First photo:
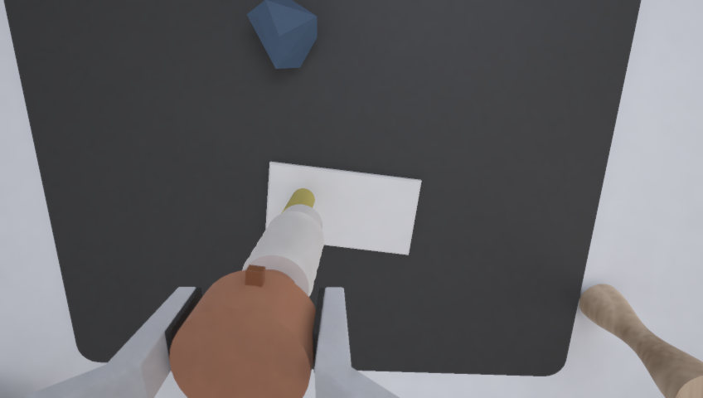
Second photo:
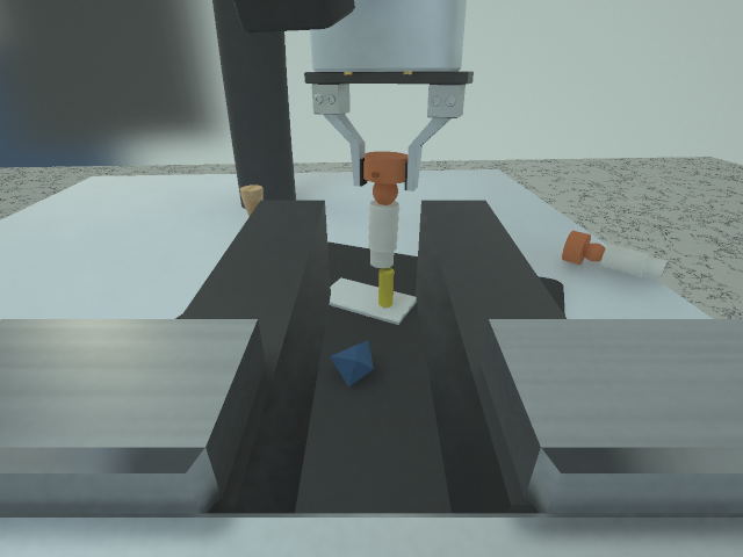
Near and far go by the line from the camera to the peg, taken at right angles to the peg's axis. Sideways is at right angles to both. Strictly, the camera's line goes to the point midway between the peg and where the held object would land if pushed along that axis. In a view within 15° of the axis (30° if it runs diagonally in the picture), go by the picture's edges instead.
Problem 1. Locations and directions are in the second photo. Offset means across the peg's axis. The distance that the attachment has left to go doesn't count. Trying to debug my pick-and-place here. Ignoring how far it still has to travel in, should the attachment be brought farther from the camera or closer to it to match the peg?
Closer
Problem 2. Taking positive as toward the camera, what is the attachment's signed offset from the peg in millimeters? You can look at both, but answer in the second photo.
-1.3 mm
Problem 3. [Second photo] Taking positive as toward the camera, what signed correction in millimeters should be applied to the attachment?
+1.3 mm
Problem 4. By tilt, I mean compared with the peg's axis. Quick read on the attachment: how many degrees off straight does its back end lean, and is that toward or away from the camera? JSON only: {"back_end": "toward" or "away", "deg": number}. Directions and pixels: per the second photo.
{"back_end": "away", "deg": 1.8}
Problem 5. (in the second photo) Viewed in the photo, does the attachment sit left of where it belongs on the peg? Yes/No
Yes
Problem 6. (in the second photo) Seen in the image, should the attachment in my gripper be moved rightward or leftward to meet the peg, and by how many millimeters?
Rightward, 3.4 mm
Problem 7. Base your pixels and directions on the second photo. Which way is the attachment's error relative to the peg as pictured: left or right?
Left
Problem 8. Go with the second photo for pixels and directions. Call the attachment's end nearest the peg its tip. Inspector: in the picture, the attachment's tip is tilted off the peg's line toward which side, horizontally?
Left
